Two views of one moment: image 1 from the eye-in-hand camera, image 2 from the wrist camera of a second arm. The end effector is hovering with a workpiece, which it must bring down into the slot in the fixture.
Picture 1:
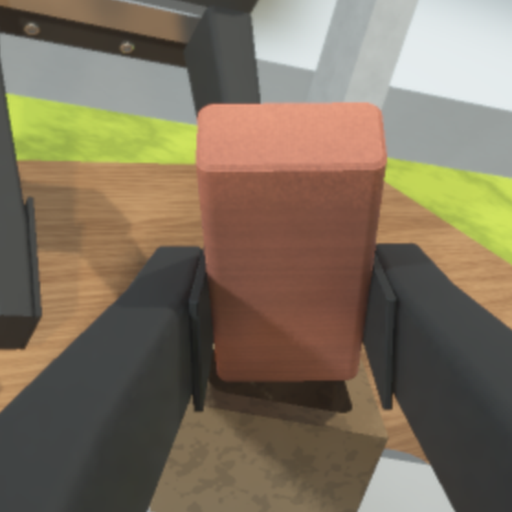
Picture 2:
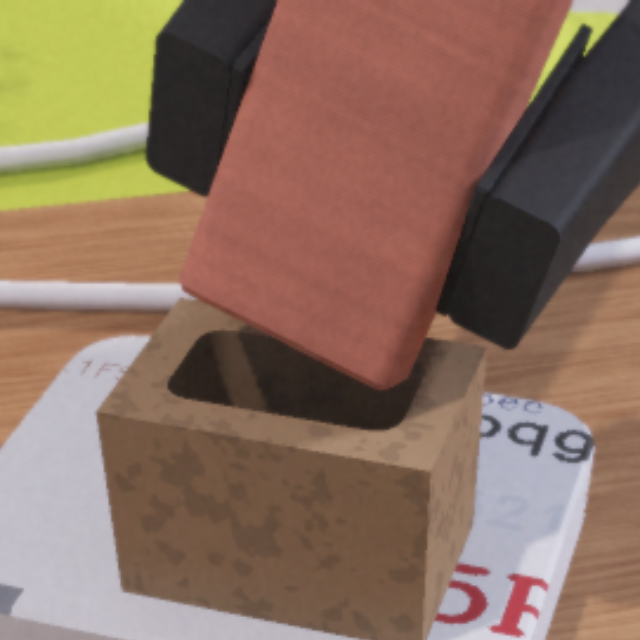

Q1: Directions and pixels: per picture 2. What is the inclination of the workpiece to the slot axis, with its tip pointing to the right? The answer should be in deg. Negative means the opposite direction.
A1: -24
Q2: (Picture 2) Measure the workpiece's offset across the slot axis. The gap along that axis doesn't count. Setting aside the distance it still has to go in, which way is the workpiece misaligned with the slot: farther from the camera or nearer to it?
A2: Nearer
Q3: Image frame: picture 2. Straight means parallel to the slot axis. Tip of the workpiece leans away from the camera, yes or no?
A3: No
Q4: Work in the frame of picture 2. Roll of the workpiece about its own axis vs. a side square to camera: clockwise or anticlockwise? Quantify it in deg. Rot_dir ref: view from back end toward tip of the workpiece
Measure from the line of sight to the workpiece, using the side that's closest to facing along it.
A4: clockwise, 12°
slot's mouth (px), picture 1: (279, 379)
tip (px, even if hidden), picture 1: (287, 352)
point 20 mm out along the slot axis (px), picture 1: (305, 302)
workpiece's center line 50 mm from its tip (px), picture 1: (289, 192)
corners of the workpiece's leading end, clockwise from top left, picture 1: (222, 326), (350, 325), (354, 378), (220, 380)
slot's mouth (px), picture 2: (296, 378)
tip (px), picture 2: (293, 336)
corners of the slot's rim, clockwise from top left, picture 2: (206, 326), (431, 363), (395, 435), (158, 394)
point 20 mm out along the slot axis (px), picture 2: (292, 232)
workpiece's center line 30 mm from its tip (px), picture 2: (388, 97)
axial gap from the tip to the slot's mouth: 6.7 mm
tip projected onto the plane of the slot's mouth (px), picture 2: (295, 382)
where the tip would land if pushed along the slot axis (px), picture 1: (278, 377)
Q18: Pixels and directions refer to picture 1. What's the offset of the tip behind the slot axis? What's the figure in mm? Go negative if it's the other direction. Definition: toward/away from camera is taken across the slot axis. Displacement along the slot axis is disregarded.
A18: +0.9
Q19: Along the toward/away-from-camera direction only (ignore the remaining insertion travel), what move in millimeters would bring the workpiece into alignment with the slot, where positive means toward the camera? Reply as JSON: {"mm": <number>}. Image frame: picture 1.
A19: {"mm": 0.9}
